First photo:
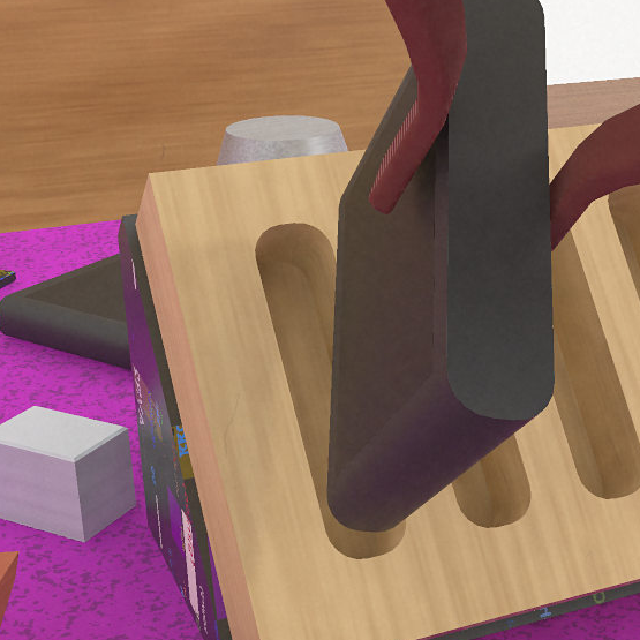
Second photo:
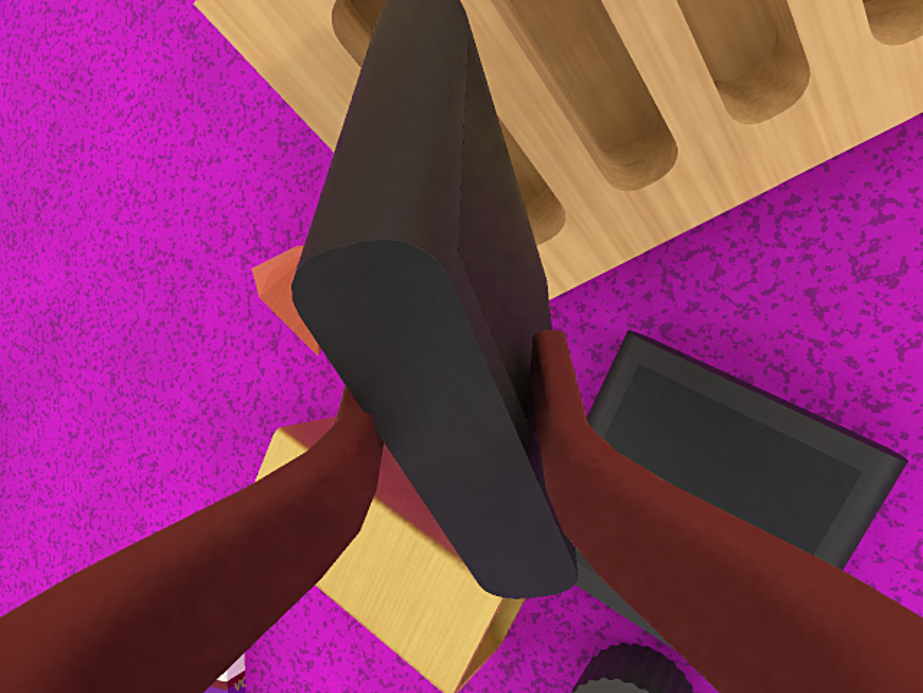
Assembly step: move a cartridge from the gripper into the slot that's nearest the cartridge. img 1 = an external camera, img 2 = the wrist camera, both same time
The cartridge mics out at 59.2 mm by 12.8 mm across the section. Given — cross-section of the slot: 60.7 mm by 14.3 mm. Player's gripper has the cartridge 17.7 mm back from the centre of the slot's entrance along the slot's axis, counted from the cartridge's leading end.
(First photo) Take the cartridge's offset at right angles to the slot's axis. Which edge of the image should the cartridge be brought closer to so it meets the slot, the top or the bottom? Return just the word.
bottom
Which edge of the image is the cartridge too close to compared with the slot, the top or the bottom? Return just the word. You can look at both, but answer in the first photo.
top
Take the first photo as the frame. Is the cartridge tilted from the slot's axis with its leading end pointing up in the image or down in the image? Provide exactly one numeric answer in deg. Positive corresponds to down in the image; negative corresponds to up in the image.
1
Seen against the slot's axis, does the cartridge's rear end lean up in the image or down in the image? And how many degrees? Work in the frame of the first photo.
1° up
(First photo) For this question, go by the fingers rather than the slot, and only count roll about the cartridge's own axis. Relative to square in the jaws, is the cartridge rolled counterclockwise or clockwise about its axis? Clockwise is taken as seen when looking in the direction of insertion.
counterclockwise
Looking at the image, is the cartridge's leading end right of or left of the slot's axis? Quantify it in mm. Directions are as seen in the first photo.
2.5 mm right
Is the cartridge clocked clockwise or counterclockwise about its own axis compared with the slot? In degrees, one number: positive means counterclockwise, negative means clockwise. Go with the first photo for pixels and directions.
-18
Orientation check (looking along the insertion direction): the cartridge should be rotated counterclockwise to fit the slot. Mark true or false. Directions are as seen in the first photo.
True
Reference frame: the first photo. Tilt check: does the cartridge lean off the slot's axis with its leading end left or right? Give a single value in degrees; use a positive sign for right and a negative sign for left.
1
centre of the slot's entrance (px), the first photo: (329, 384)
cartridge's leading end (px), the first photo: (372, 349)
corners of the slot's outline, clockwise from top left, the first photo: (248, 229), (324, 219), (414, 547), (334, 566)
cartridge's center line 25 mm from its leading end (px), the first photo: (418, 287)
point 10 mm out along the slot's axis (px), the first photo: (344, 366)
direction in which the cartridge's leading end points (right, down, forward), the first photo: [-0.29, 0.34, 0.90]
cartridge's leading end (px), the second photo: (474, 177)
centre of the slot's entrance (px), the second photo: (462, 132)
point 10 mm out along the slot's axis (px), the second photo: (462, 160)
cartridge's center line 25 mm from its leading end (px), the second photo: (472, 273)
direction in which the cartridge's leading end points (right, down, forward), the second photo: [0.02, -0.71, 0.71]
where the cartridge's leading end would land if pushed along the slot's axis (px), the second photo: (473, 124)
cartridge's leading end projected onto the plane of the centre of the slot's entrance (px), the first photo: (343, 382)
